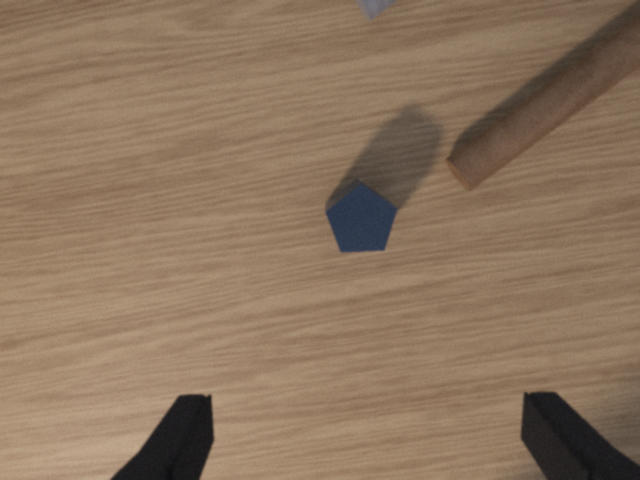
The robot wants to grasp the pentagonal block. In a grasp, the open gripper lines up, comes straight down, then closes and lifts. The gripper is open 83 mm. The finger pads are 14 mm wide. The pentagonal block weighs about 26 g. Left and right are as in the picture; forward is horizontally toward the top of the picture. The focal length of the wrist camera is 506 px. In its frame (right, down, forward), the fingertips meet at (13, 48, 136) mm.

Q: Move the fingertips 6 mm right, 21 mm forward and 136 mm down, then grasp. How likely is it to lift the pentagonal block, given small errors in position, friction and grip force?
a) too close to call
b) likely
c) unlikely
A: b

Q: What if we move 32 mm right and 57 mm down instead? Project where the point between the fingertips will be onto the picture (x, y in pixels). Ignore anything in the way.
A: (438, 335)

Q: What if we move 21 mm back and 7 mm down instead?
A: (363, 468)

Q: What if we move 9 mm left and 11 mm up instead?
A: (333, 440)

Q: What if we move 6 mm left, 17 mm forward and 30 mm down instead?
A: (342, 318)

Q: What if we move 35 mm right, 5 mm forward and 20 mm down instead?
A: (478, 367)

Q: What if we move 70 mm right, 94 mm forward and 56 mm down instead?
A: (566, 77)

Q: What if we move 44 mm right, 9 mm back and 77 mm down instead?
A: (456, 337)

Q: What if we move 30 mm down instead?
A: (361, 367)
